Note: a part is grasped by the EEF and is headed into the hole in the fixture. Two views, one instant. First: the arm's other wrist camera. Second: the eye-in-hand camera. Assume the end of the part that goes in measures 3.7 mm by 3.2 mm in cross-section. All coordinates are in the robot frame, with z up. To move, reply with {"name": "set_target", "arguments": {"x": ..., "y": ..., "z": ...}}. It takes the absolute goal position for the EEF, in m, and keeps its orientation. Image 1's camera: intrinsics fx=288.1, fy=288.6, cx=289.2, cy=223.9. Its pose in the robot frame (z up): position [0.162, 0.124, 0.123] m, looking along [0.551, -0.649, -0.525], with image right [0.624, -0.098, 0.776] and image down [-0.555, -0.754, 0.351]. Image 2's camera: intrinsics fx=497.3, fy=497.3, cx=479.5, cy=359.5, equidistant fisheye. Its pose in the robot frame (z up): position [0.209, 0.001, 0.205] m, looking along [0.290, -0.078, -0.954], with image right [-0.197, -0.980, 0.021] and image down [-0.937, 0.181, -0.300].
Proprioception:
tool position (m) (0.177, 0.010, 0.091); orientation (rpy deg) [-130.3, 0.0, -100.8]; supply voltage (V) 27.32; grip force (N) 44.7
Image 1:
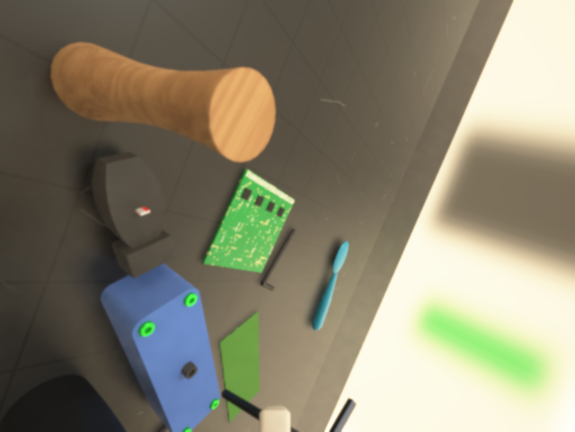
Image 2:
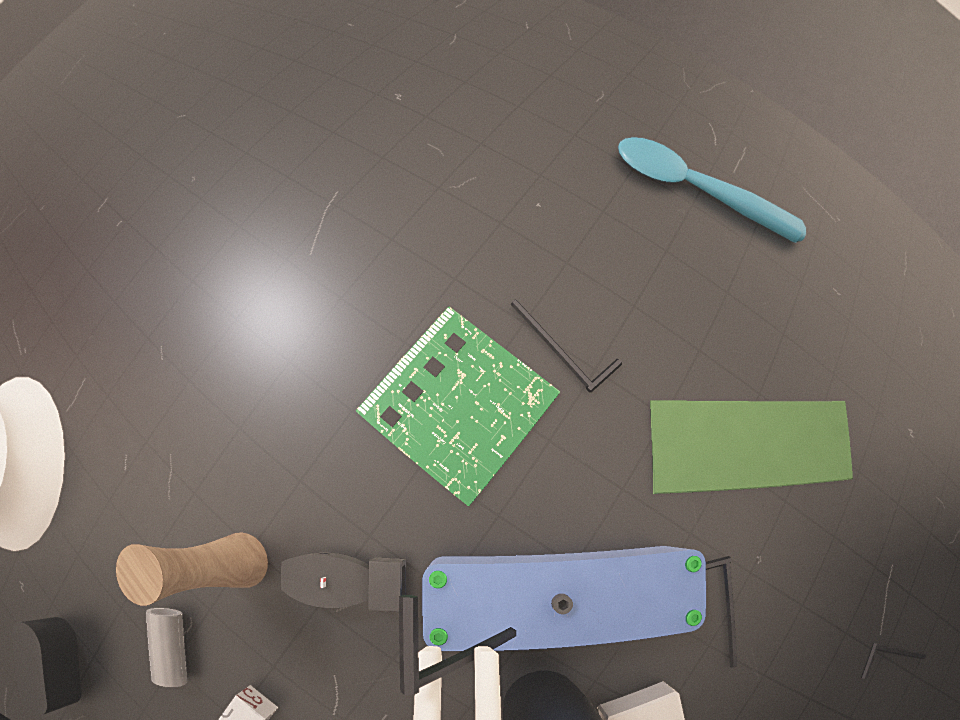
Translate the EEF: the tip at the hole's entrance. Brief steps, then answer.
Now at (0.177, 0.010, 0.091)
Move by (-0.002, -0.020, -0.030)
x: 0.177 - 0.002 = 0.175
y: 0.010 - 0.020 = -0.010
z: 0.091 - 0.030 = 0.061
Final answer: {"name": "set_target", "arguments": {"x": 0.175, "y": -0.010, "z": 0.061}}
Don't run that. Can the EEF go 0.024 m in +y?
{"name": "set_target", "arguments": {"x": 0.177, "y": 0.034, "z": 0.091}}
